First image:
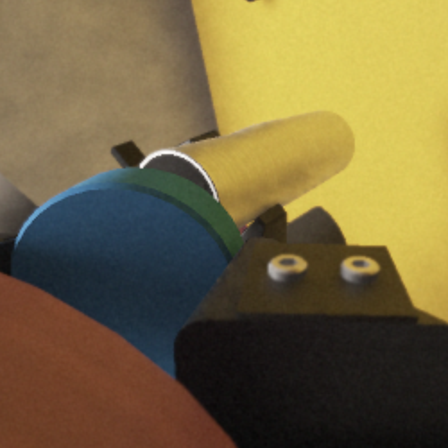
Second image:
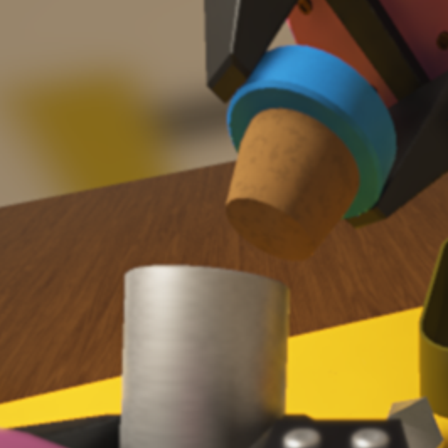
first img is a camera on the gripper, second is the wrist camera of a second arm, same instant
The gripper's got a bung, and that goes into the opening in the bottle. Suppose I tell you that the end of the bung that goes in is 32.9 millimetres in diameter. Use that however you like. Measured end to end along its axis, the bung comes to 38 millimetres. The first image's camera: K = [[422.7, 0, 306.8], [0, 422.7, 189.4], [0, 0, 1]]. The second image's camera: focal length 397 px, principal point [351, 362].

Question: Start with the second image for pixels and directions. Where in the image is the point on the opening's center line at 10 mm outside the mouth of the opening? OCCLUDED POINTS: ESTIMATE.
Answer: [214, 242]

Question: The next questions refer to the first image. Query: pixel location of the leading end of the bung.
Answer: [177, 225]

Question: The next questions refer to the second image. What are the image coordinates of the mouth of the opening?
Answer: [213, 283]

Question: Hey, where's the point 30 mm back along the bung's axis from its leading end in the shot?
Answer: [312, 147]

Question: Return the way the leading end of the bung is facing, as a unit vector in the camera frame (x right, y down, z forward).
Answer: [-0.34, 0.90, -0.27]

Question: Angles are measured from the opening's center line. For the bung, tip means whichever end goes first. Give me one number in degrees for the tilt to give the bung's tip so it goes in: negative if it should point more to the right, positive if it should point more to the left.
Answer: -22°

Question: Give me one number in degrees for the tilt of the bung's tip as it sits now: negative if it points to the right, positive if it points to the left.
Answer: +22°

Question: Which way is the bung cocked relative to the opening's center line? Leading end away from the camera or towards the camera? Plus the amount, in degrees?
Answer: towards, 11°

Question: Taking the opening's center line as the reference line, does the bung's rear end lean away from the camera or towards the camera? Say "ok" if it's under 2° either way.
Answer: away

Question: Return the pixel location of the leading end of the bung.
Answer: [270, 232]

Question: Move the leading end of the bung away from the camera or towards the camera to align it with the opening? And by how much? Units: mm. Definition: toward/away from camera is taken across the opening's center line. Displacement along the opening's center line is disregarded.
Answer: towards, 7 mm

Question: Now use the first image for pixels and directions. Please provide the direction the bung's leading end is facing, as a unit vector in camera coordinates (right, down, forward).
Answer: [-0.01, -0.28, 0.96]

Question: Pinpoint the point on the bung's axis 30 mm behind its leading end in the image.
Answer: [138, 276]

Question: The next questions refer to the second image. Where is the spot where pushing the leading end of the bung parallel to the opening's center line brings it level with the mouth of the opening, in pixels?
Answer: [268, 293]

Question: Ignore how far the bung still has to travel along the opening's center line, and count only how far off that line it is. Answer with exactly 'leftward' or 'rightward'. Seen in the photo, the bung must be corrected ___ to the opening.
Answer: leftward

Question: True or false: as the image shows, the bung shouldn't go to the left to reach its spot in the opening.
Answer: False

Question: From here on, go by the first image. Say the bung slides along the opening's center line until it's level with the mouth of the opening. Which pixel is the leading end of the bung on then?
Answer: [212, 209]

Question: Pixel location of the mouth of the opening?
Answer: [174, 203]

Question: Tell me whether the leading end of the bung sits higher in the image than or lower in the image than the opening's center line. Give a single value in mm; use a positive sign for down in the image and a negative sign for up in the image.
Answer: 7

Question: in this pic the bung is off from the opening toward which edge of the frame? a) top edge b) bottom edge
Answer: b
